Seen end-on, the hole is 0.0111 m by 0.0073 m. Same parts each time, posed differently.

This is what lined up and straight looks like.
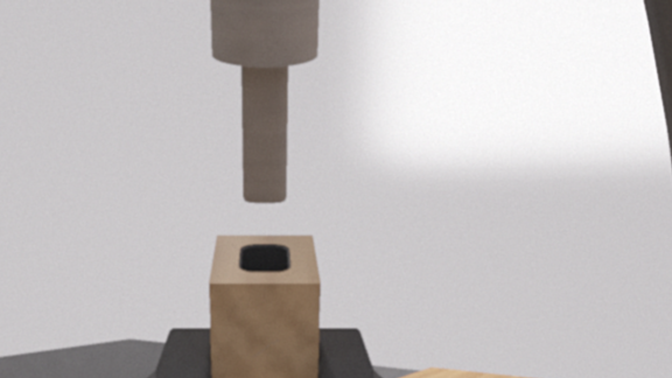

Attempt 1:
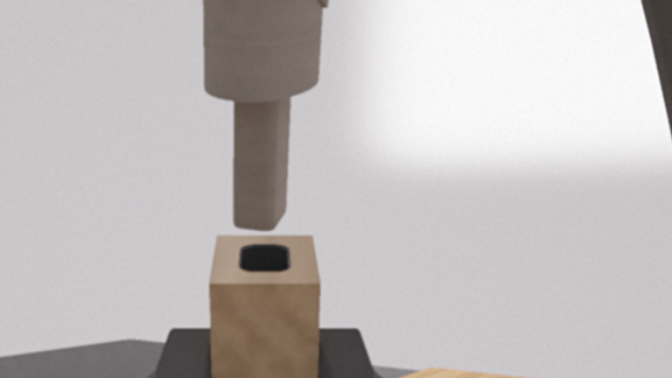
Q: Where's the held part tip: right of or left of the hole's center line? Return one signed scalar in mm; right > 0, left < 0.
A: -0.7
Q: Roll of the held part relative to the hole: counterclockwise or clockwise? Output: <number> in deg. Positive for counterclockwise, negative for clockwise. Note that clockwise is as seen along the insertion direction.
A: -14
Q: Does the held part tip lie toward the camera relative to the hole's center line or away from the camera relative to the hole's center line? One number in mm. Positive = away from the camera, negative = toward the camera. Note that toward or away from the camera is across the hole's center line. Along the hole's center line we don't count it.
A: -2.2
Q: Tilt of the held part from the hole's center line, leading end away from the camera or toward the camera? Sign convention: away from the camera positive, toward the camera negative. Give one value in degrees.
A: 2

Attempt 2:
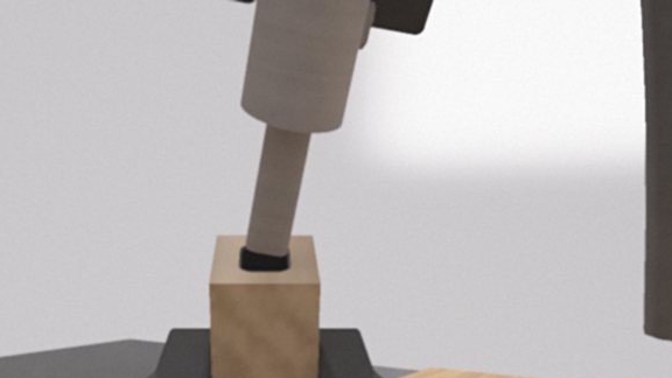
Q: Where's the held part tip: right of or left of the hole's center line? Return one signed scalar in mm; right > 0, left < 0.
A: 0.3
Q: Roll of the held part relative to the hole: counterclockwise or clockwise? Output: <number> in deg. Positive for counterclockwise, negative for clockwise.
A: -2
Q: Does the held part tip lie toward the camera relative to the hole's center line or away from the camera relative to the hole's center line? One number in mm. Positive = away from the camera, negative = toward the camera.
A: -1.7
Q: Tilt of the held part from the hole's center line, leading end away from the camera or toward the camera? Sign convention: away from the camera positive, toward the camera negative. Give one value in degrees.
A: 0

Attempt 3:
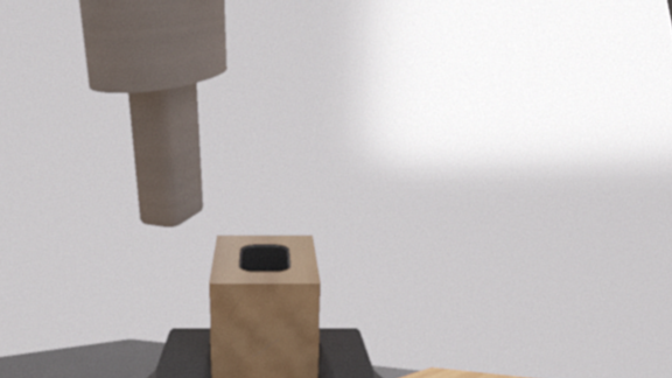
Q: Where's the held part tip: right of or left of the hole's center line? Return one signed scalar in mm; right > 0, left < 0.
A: -13.9
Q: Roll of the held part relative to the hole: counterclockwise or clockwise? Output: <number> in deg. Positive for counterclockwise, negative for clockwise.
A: -23
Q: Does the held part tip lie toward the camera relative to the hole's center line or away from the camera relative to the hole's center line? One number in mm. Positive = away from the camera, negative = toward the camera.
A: -2.0
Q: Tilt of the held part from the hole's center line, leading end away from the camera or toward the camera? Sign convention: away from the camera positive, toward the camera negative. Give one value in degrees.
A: 0

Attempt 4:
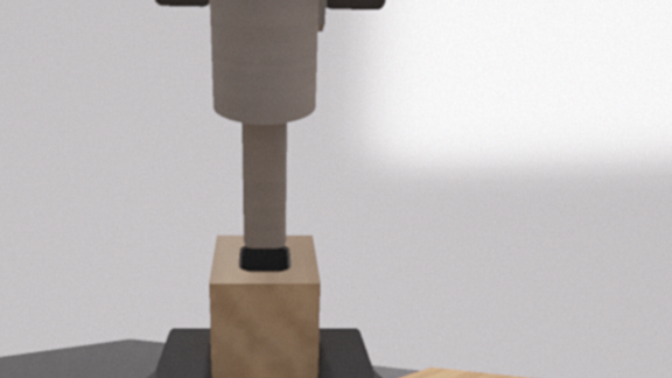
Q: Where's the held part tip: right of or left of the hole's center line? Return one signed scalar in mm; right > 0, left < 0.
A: 0.0
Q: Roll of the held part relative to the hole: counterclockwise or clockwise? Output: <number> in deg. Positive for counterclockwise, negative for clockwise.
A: 0
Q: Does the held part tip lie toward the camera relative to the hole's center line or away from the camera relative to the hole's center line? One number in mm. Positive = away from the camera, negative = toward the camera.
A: 0.0
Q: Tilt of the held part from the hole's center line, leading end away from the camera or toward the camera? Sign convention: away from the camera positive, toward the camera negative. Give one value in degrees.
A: 0

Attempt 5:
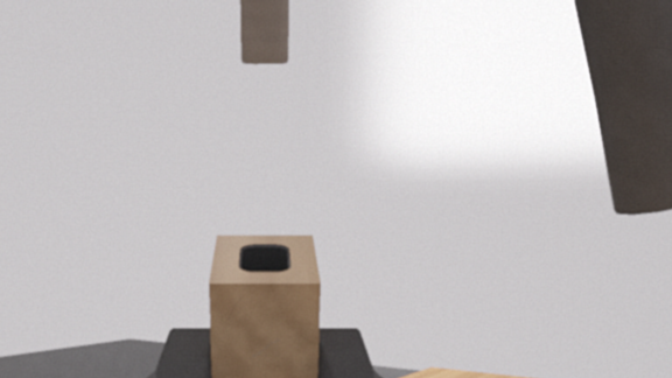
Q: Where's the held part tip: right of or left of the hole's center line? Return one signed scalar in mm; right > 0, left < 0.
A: 0.0
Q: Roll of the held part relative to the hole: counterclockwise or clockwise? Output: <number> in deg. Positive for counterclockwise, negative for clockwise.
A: 0
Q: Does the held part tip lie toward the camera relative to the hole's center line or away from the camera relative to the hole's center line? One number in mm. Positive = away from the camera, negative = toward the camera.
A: 0.2
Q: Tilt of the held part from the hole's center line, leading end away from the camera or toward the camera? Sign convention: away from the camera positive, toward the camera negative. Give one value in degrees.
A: 0

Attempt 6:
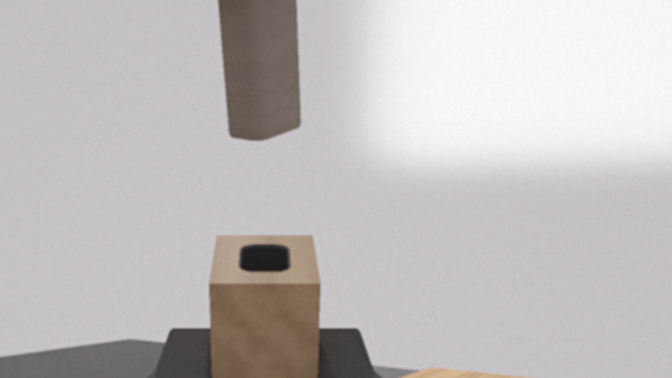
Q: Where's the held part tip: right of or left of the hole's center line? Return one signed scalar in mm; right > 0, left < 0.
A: 0.1
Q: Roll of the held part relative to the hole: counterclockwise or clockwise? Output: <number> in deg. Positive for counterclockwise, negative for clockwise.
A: -40
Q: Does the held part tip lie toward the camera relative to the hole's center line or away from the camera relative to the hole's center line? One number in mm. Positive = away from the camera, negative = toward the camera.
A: -4.9
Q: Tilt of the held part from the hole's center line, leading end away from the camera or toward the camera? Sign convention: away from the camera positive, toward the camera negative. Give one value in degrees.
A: 1

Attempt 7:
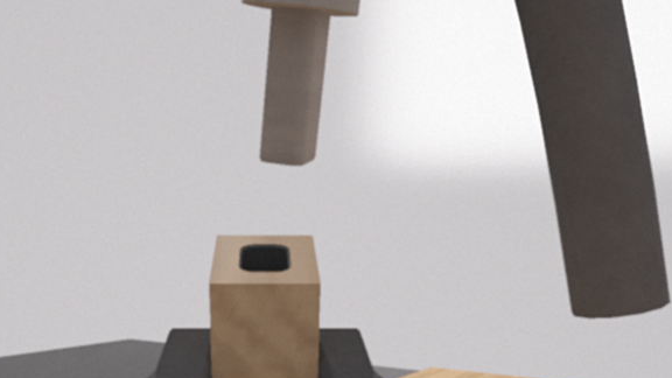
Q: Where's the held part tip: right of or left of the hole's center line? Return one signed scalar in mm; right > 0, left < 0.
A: 3.4
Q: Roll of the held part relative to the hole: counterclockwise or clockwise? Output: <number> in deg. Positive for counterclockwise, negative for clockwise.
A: -17
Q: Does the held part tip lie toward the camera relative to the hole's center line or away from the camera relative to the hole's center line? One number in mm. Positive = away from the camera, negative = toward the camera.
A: -3.1
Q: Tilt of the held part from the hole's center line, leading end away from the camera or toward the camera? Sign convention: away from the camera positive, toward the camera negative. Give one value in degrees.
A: -6
